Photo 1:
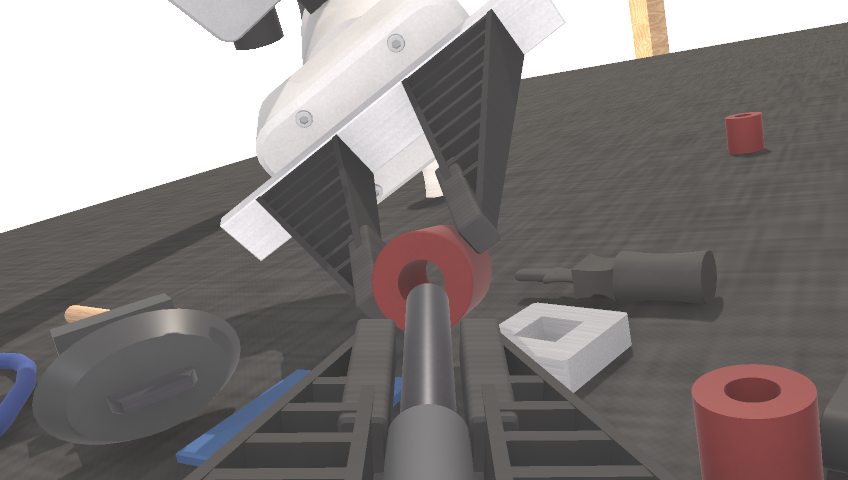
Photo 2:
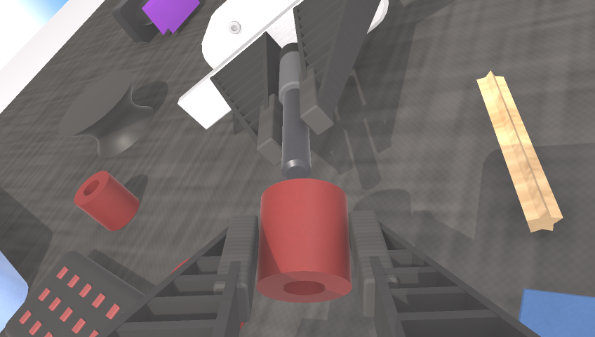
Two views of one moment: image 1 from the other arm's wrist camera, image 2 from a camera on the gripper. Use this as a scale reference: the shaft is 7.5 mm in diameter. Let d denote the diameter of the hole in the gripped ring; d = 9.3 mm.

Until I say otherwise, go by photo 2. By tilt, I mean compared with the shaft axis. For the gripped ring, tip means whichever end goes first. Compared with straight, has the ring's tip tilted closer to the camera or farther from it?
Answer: Closer to the camera.
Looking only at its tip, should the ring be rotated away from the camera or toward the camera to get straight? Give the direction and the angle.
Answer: Away from the camera, 22°
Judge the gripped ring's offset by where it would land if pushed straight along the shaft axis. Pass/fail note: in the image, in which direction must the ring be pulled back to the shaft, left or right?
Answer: Left
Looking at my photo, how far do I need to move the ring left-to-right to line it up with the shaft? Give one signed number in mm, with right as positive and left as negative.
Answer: -2 mm
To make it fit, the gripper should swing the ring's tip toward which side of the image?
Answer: Left
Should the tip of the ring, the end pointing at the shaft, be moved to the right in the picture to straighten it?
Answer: No
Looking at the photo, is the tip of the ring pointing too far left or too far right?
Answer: It's pointing too far right.
